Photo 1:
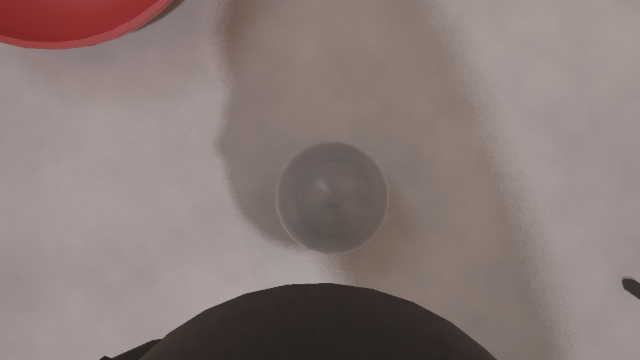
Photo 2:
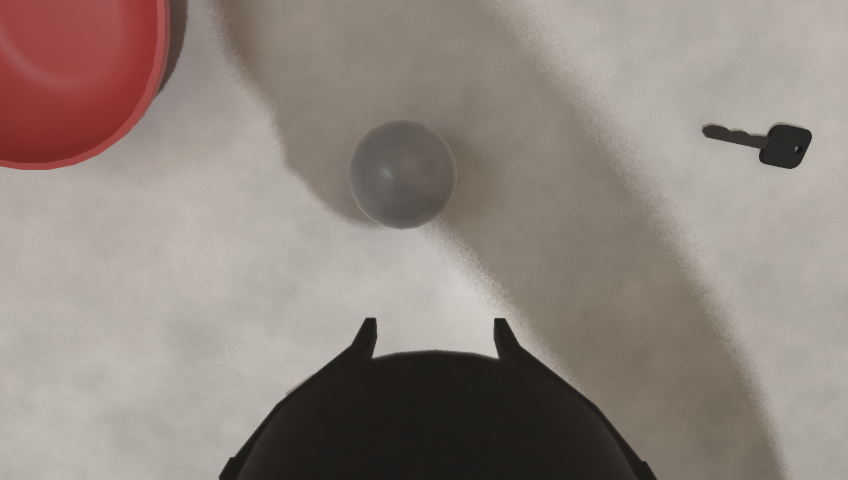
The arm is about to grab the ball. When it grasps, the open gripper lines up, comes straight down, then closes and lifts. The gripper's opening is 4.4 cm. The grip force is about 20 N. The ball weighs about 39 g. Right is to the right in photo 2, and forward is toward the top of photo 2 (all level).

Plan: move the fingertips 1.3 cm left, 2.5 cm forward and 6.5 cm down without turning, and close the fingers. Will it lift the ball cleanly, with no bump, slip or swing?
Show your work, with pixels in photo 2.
Open fingertips: (365, 221) and (452, 220)
Their height above the table: 1.4 cm
Way in: clear.
The fingers overlap it by 2.6 cm from their tips.
They only catch its edge, so the first finger pushes it aside.
Answer: No

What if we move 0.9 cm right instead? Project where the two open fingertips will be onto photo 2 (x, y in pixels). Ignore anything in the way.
(399, 327) and (516, 327)

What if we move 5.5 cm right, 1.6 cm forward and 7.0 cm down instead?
(497, 236) and (582, 236)

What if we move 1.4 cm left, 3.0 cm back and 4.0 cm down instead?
(360, 342) and (450, 342)

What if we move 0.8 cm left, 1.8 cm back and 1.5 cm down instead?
(363, 349) and (467, 350)
